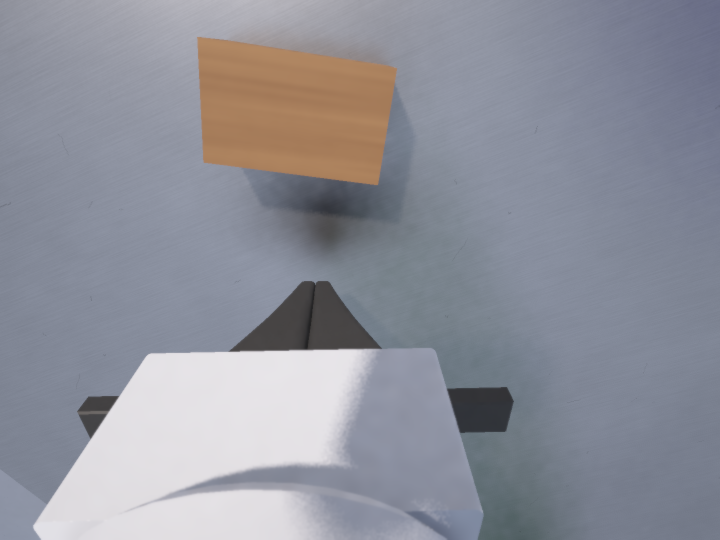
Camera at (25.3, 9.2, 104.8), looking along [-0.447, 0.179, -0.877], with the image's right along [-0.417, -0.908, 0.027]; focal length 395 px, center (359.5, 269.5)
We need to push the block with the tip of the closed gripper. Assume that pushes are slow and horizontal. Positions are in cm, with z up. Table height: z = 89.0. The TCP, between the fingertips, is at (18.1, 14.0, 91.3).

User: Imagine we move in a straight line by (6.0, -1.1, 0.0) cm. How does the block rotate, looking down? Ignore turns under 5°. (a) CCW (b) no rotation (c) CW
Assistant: c

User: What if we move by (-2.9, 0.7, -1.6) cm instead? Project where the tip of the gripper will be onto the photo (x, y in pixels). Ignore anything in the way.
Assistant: (333, 329)

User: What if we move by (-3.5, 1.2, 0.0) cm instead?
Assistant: (328, 365)
